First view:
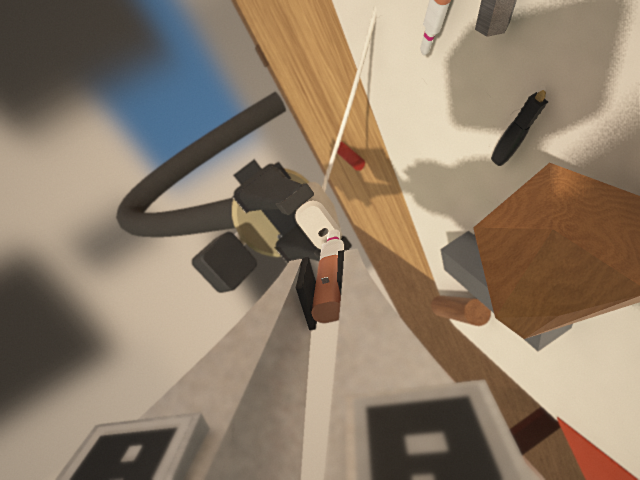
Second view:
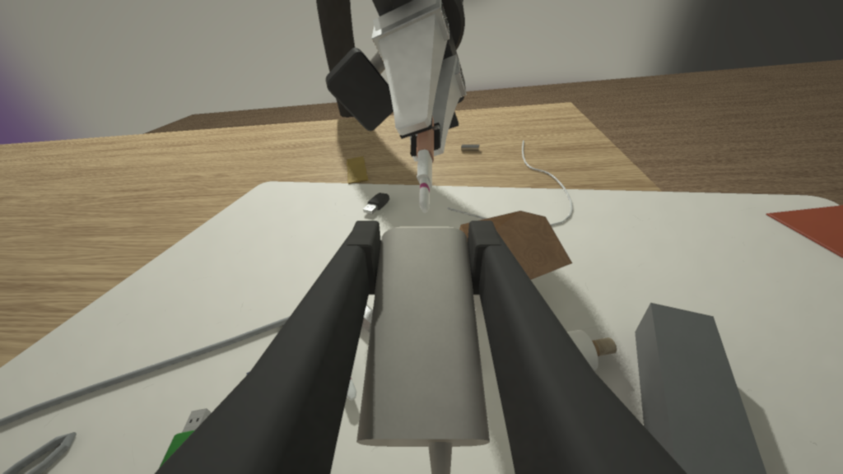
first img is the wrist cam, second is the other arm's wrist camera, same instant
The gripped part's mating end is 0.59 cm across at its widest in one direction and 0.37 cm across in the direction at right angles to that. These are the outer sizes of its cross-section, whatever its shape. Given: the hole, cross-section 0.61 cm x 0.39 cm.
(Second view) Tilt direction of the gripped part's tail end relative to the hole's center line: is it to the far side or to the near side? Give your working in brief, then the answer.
Leading end at (424, 210)
30 mm back along its center line: (425, 160)
If it were straight, that would be at (424, 166)
The difference has a component of 6.2 px to the near side
At about 1.71 px/mm, that's 6.2 / 1.71 = 3.6 mm
Its tail end leans asin(3.6 / 30) = 7° that way, so its leading end points to the far side
=> Near side

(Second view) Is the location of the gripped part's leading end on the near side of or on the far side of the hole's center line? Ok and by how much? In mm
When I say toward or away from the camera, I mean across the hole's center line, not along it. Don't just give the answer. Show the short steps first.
The second view: leading end at (424, 210), hole at (435, 238)
The first view: leading end at (333, 231), hole at (323, 232)
Let g be the gap along the axis, d the offset away from the second view's camera, and s the offset to the right in the second view
s ≈ -4.1 mm
In the second view it looks 12.0 mm out along the axis: 0.77 g - 0.63 d - 0.02 s = 12.0
In the first view it looks 5.1 mm across the axis (right is positive): 0.88 d + 0.48 s = 5.1
Solving: g = 22.0 mm, d = 8.0 mm
=> Far side, 8.0 mm
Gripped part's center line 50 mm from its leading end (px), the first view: (329, 289)
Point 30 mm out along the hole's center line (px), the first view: (325, 253)
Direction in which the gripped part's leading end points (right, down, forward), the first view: [0.07, -0.42, 0.91]
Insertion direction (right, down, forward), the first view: [-0.03, -0.34, 0.94]
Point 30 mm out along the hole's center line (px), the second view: (433, 183)
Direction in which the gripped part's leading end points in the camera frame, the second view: [-0.01, 0.84, -0.54]
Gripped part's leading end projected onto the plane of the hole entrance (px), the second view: (424, 252)
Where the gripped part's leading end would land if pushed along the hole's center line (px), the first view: (331, 218)
